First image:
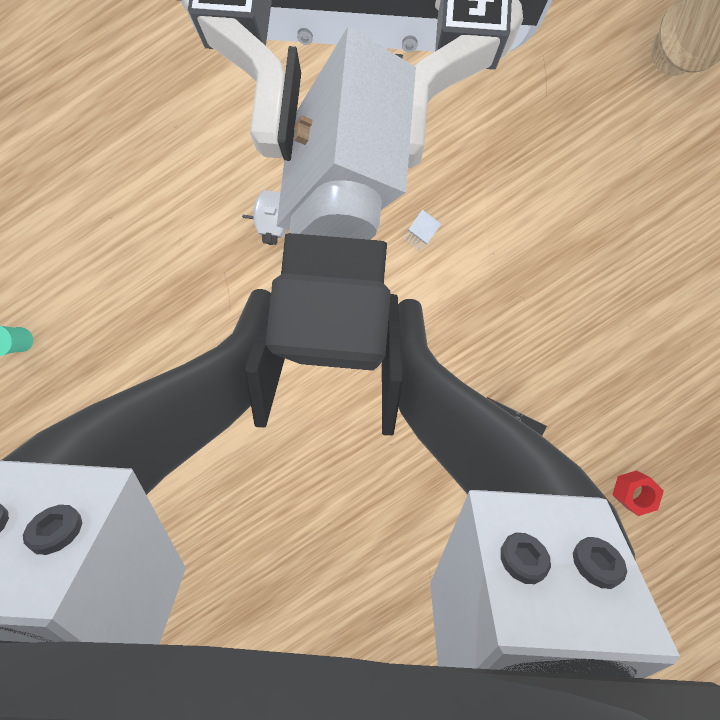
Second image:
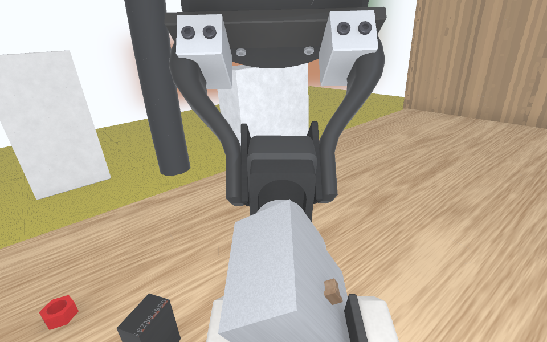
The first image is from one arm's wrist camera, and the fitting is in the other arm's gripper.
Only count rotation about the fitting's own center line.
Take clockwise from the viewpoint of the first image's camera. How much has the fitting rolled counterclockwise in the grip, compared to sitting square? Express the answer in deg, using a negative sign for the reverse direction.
-30
